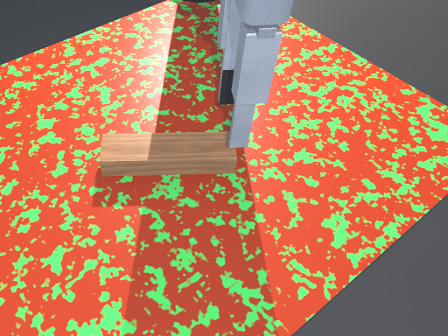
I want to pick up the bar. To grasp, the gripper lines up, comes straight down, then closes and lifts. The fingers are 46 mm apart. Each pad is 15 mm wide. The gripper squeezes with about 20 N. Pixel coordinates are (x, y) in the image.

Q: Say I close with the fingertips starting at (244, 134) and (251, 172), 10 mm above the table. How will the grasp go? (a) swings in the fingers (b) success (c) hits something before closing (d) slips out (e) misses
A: e
